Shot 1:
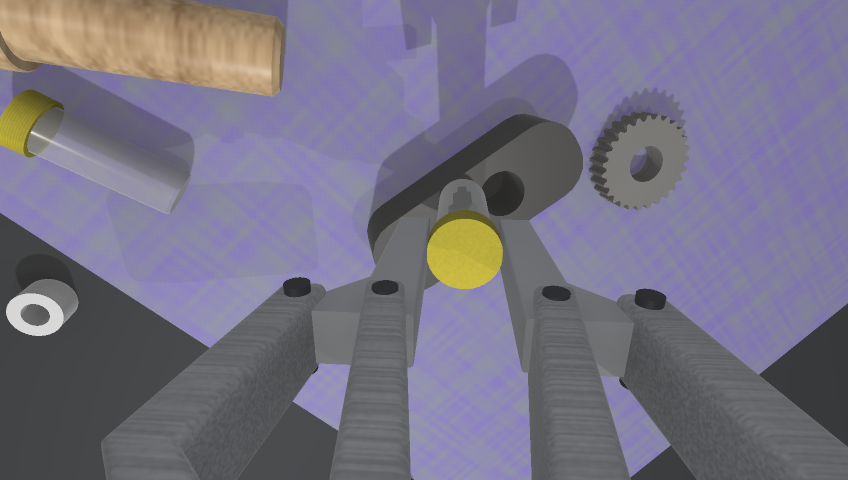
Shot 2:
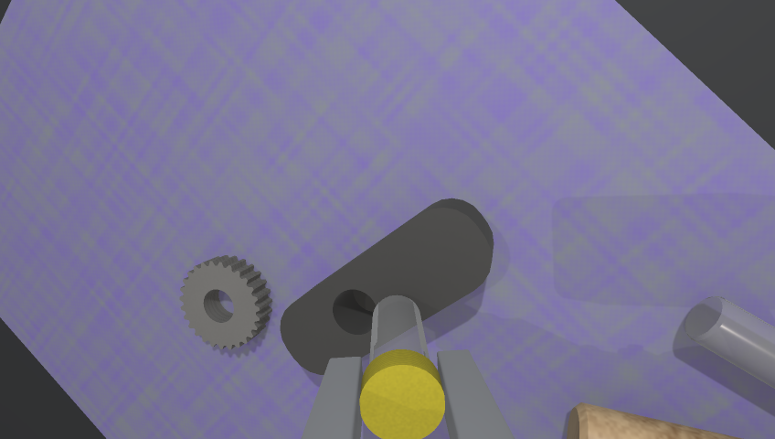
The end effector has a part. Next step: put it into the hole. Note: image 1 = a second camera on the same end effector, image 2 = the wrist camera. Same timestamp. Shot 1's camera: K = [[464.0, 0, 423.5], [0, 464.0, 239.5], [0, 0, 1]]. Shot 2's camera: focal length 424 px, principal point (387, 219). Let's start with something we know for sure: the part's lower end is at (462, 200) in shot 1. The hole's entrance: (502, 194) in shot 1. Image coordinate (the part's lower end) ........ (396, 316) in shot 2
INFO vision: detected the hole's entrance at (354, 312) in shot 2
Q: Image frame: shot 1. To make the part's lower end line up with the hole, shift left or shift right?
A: Right
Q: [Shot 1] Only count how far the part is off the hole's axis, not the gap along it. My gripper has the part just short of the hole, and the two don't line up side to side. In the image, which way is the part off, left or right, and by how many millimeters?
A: Left, 15.4 mm
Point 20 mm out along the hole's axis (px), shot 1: (525, 212)
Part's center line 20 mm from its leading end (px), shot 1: (463, 219)
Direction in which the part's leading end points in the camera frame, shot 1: [0.07, -0.36, 0.93]
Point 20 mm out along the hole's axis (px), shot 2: (332, 338)
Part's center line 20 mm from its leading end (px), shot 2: (398, 346)
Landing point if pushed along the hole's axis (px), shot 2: (398, 312)
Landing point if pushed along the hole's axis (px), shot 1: (459, 197)
